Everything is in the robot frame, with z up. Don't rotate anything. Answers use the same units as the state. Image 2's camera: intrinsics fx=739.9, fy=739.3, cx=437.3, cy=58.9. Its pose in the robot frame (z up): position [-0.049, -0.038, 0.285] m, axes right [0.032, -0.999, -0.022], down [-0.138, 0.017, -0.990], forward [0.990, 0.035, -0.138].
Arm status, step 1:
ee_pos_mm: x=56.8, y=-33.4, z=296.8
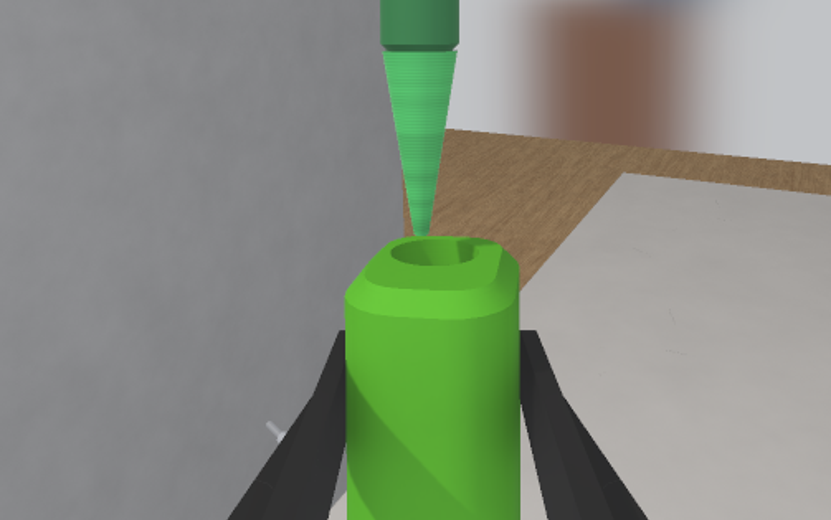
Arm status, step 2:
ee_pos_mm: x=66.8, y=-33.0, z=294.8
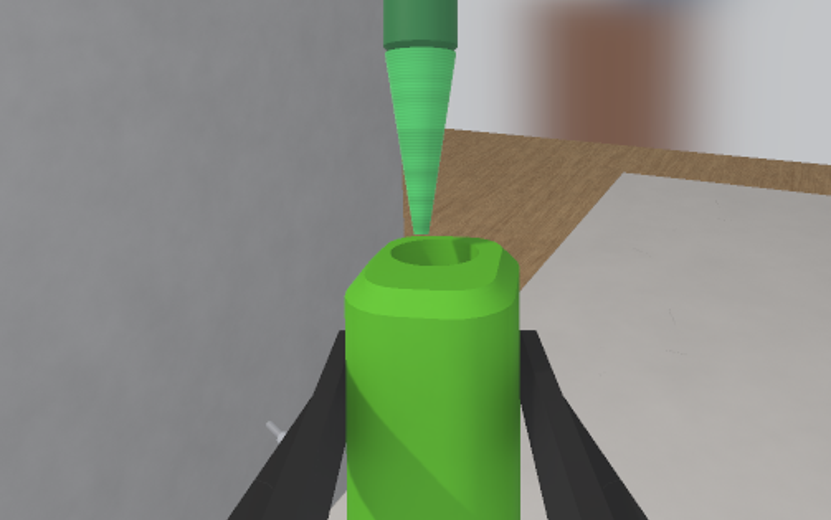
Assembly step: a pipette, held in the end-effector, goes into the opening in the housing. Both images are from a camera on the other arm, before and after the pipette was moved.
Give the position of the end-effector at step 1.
x=56.8, y=-33.4, z=296.8

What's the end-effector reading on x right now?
66.8
